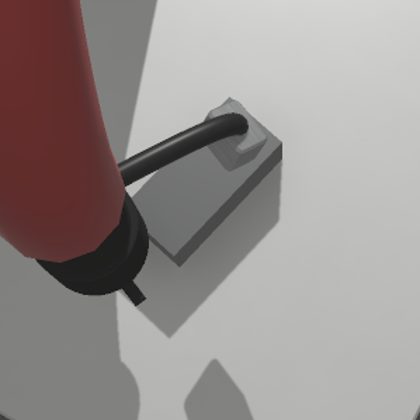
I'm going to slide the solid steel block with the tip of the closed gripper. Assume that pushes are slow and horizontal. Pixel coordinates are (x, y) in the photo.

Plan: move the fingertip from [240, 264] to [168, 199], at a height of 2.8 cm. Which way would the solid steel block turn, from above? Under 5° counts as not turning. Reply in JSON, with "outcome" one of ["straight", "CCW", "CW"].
{"outcome": "CW"}
